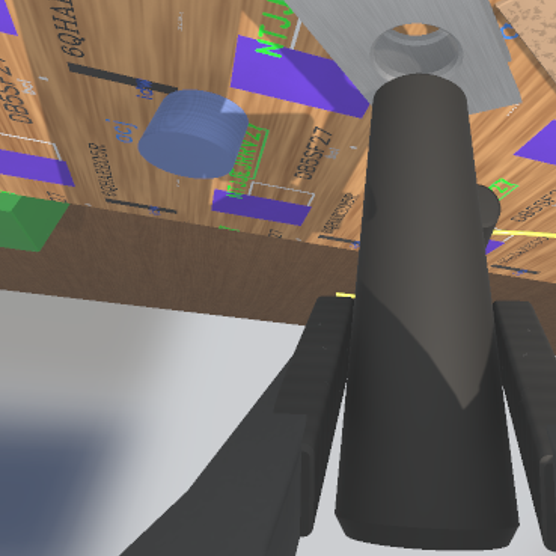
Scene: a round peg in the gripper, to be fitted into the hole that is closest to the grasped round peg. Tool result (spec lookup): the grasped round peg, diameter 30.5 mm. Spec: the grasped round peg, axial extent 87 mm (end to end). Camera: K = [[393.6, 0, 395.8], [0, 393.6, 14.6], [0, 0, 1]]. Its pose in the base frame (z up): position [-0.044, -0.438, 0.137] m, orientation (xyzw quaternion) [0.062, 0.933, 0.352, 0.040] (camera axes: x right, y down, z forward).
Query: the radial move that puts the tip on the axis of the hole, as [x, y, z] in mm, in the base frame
[1.0, -0.6, 0.0]
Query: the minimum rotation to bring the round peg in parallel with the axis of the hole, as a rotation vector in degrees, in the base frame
[0, 0, 0]
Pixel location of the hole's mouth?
(416, 57)
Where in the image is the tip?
(419, 99)
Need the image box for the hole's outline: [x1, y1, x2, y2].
[373, 26, 459, 84]
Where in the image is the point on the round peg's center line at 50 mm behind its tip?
(422, 276)
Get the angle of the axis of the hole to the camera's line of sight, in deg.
47.7°
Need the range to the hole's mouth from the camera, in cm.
14.3 cm
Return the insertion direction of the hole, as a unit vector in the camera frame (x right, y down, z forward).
[0.03, -0.66, 0.75]
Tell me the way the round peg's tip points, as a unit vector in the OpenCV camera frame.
[0.03, -0.66, 0.75]
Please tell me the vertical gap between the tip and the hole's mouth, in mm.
18.0 mm
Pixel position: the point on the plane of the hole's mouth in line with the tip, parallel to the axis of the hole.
(418, 58)
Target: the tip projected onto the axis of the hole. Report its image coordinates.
(416, 98)
